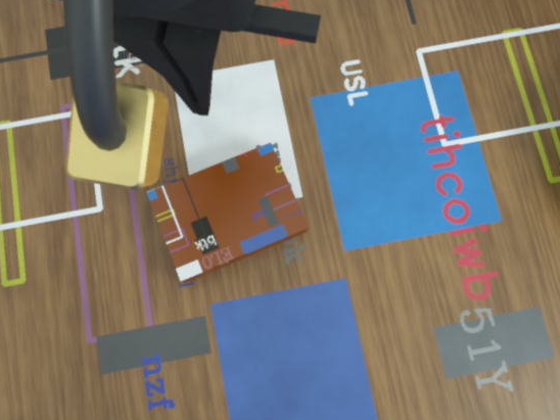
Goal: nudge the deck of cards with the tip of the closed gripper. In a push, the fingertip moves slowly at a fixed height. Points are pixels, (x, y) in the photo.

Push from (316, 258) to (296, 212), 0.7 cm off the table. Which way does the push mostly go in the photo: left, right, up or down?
up

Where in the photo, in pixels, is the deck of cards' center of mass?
(228, 212)

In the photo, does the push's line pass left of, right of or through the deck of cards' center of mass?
Right of it

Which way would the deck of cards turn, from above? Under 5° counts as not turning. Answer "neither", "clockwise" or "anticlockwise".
anticlockwise
